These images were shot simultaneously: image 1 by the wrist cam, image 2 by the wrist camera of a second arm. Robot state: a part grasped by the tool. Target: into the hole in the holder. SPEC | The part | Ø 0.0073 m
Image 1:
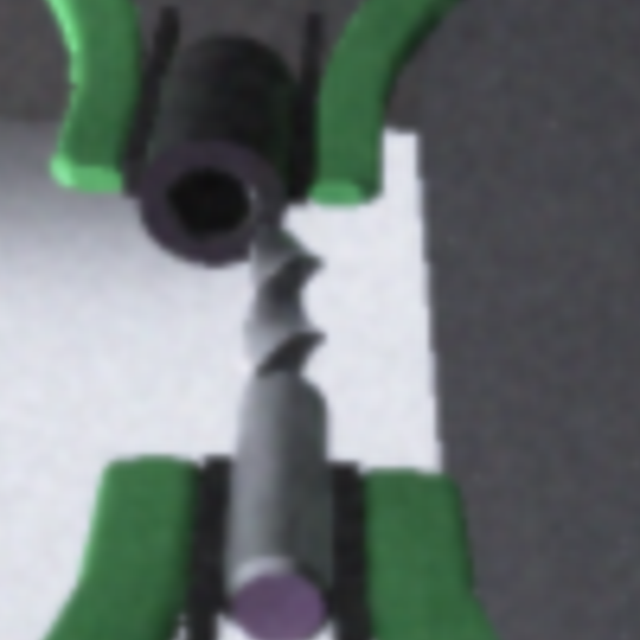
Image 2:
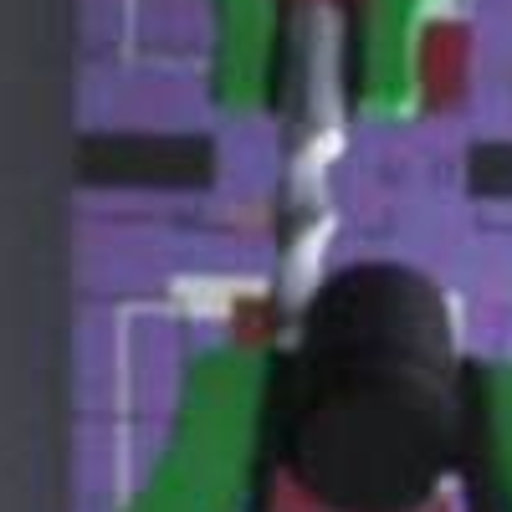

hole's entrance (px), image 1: (211, 205)
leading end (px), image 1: (287, 249)
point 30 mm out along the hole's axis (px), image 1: (181, 392)
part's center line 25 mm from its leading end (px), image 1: (284, 349)
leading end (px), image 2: (297, 342)
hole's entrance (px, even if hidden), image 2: (376, 330)
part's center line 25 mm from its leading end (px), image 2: (305, 200)
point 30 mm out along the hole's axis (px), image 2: (379, 217)
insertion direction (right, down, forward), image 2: [-0.02, 0.22, -0.97]
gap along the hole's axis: 2 mm
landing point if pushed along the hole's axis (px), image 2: (295, 353)
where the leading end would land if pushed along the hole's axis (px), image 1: (288, 235)
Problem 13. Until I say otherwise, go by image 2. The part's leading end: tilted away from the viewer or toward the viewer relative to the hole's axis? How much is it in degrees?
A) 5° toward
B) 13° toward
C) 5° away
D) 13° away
D
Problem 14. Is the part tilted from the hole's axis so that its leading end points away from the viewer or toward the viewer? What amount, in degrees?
13° away
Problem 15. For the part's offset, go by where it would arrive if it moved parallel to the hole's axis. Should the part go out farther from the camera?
No
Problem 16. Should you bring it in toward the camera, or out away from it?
In toward the camera
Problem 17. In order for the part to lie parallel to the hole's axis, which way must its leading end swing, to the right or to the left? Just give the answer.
left
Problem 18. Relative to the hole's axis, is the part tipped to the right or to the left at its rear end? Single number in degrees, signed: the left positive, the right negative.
2
